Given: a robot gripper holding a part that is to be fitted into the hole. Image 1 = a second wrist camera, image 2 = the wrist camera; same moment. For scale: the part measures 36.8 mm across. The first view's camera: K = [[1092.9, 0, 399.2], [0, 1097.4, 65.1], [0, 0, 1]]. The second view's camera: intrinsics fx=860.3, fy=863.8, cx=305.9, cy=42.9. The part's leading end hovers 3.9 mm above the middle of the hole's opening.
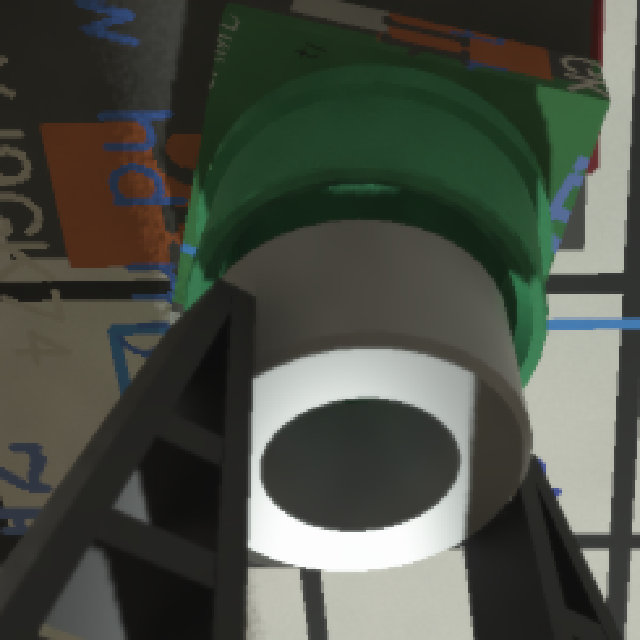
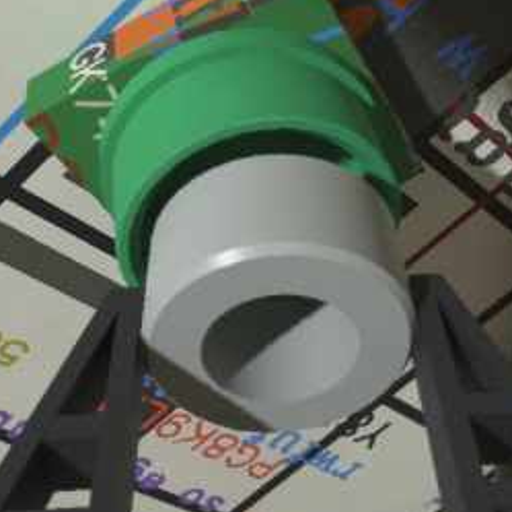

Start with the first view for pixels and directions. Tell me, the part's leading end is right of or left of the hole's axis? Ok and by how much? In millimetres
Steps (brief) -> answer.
Leading end at x=354, y=341, hole at x=365, y=322
Gap along the axis ≈ 3.9 mm
Pushed straight in, it lands at x=356, y=320
Its miss has a component of 8.8 px left
Scale that way ≈ 8.2 px/mm
Offset = 8.8 / 8.2 = 1.1 mm
Answer: Left, 1.1 mm

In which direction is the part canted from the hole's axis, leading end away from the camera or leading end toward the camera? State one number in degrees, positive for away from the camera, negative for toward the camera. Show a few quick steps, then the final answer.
Leading end at x=354, y=341
10 mm back along its center line: x=357, y=407
If it were straight, that would be at x=347, y=401
The difference has a component of 5.8 px away from the camera
At about 6.93 px/mm, that's 5.8 / 6.93 = 0.8 mm
Its rear end leans asin(0.8 / 10) = 5° that way, so its leading end points toward the camera
Answer: -5

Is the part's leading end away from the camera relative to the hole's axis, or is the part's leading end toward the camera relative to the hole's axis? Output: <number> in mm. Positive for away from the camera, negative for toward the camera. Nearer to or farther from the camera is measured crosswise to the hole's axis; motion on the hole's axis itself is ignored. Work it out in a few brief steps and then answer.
The first view: leading end at x=354, y=341, hole at x=365, y=322
The second view: leading end at x=274, y=251, hole at x=263, y=236
Let g be the gap along the axis, d the offset away from the first view's camera, and s the offset to the right in the first view
s ≈ -1.1 mm
In the first view it looks 2.3 mm out along the axis: 0.63 g + 0.78 d = 2.3
In the second view it looks 2.5 mm out along the axis: 0.7 g - 0.64 d + 0.3 s = 2.5
Solving: g = 3.9 mm, d = -0.2 mm
Answer: -0.2

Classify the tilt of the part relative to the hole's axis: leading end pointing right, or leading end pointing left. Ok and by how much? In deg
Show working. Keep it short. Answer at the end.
Leading end at x=354, y=341
10 mm back along its center line: x=357, y=407
If it were straight, that would be at x=347, y=401
The difference has a component of 10.9 px right
At about 9.03 px/mm, that's 10.9 / 9.03 = 1.2 mm
Its rear end leans asin(1.2 / 10) = 7° that way, so its leading end points left
Answer: Left, 7°
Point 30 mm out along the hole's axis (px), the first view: x=344, y=522
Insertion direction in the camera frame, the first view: [0.04, -0.43, 0.90]
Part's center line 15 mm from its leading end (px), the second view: x=279, y=332
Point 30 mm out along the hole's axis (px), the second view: x=306, y=404
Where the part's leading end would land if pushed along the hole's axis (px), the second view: x=270, y=233

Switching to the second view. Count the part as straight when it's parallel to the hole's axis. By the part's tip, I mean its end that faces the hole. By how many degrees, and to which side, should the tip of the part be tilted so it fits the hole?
8° to the left
